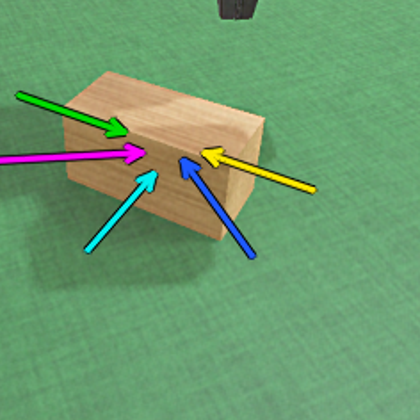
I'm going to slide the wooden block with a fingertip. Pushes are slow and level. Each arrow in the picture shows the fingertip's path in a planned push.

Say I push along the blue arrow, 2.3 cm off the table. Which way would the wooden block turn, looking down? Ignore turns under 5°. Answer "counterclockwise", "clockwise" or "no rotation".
counterclockwise
